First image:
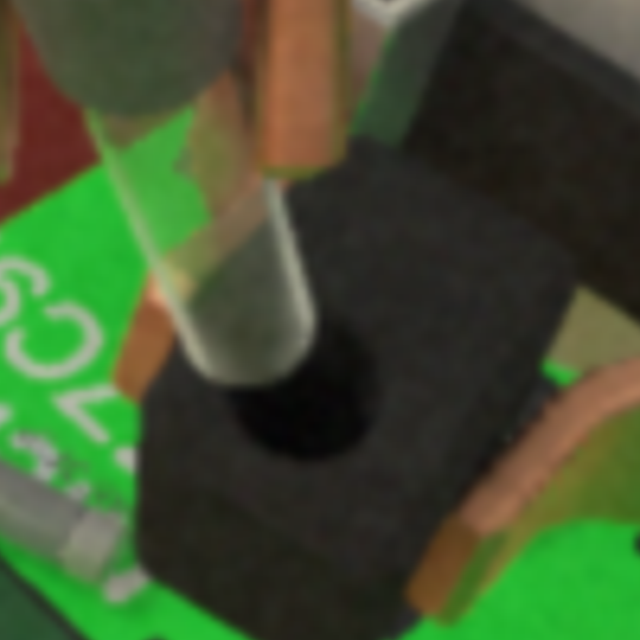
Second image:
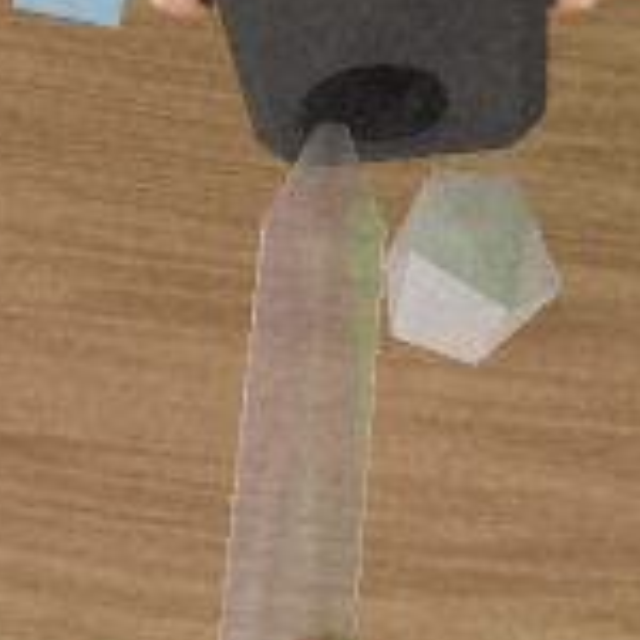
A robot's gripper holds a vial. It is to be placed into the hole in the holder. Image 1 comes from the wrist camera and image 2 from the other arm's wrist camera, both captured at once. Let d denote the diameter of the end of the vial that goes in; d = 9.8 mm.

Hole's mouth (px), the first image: [307, 384]
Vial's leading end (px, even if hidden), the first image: [261, 365]
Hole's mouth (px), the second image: [377, 111]

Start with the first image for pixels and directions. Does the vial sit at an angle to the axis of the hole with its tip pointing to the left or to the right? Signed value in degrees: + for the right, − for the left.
10.4
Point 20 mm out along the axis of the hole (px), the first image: [332, 275]

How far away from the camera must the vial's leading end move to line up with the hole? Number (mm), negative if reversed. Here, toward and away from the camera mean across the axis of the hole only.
-0.6
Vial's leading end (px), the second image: [333, 127]
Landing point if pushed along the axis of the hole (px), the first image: [261, 368]
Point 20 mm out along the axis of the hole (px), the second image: [394, 337]
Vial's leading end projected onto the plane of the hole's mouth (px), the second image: [332, 121]
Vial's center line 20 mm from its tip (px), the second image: [311, 365]
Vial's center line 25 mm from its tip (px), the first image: [215, 233]

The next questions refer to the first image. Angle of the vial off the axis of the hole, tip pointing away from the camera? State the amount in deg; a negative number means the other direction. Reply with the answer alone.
4.1

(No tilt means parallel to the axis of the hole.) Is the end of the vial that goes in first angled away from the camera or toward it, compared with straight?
away

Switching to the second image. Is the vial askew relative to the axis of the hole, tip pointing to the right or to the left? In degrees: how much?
Right, 7.8 deg

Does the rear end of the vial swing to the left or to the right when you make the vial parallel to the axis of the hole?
Right

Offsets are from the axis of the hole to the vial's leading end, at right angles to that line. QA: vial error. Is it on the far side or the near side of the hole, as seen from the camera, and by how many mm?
Far side, 1.0 mm
